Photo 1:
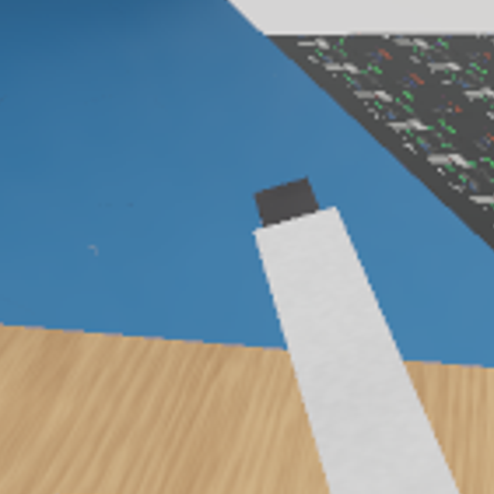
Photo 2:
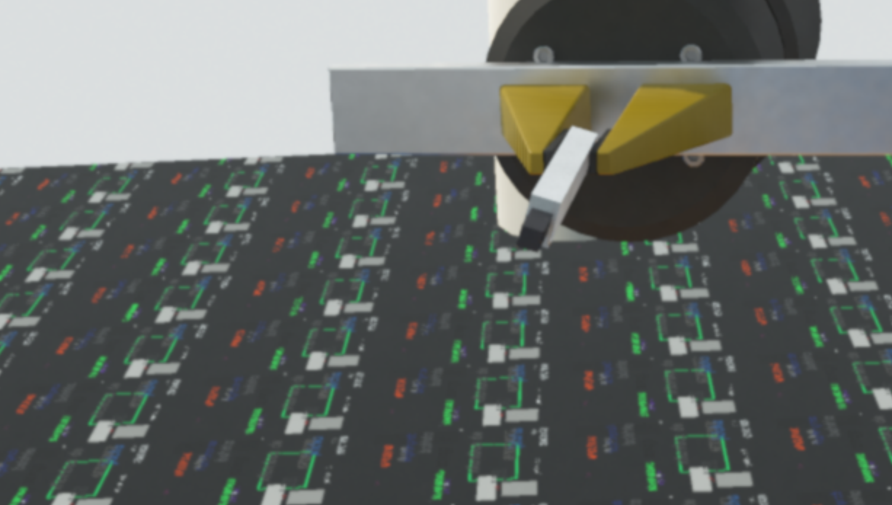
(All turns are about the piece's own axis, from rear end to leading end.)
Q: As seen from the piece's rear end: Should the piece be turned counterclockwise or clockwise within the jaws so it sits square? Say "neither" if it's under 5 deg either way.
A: Clockwise
